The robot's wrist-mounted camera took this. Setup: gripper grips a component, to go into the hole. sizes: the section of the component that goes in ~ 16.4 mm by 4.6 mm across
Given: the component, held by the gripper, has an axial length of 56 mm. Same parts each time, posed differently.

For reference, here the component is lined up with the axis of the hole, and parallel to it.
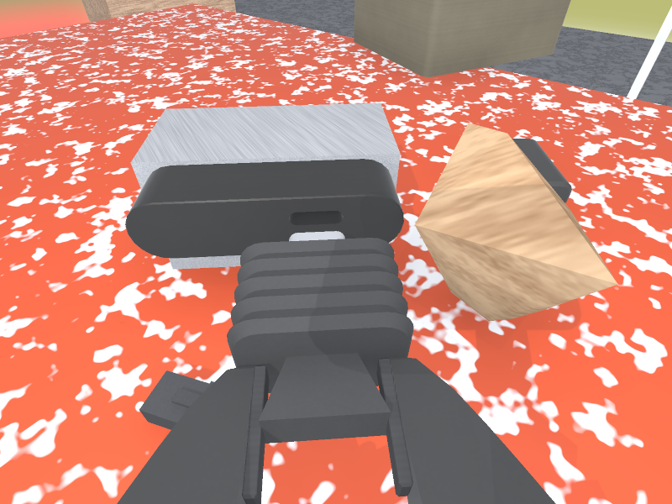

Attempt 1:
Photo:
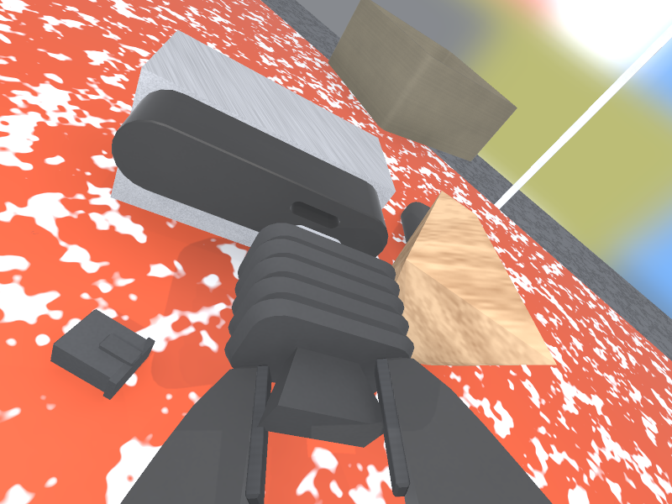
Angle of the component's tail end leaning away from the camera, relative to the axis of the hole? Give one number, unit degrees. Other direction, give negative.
0
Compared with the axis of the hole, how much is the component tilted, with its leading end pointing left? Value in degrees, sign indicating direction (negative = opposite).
0
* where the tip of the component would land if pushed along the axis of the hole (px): (315, 215)
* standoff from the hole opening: 11 mm

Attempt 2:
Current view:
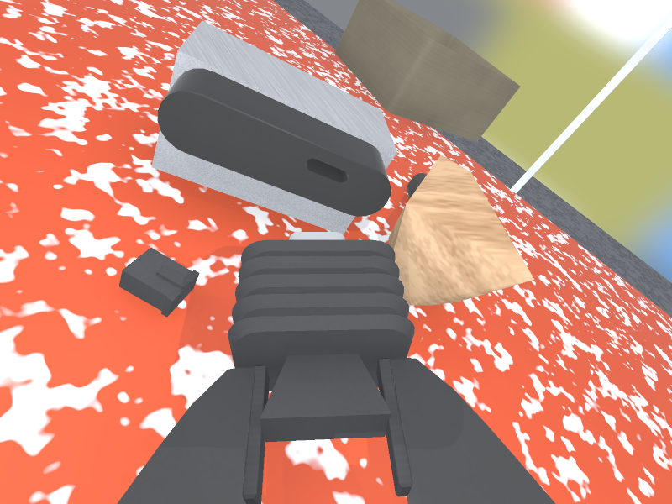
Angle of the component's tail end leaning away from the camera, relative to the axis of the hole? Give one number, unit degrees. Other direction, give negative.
0
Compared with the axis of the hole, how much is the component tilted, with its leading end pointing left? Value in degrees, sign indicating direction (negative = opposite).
0
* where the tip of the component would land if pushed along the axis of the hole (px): (314, 170)
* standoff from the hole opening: 38 mm

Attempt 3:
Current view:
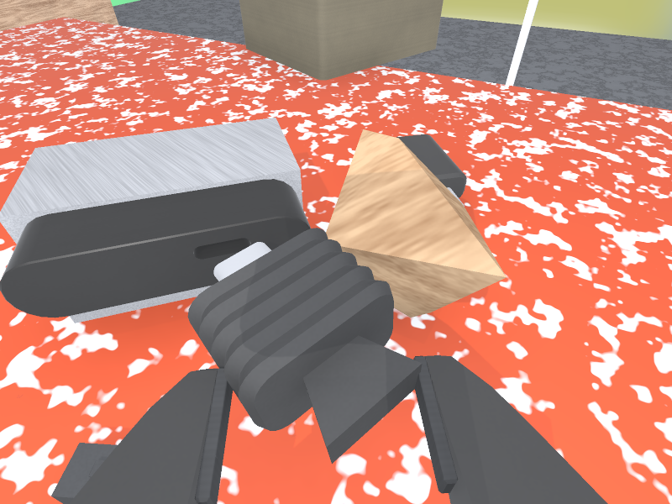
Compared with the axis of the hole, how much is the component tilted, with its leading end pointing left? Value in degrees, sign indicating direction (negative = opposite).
21
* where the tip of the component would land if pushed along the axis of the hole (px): (235, 235)
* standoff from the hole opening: 10 mm

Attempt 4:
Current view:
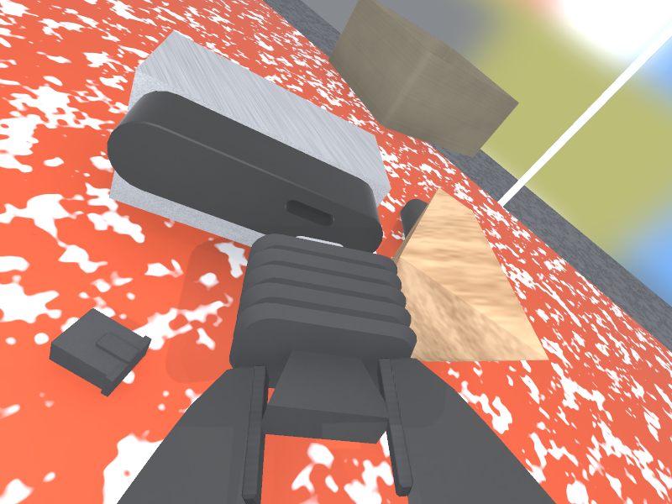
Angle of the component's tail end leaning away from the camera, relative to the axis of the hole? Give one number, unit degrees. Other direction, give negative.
-4
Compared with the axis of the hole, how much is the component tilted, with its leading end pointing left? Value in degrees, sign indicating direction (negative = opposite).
0
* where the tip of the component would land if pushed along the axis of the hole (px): (317, 220)
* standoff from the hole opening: 12 mm
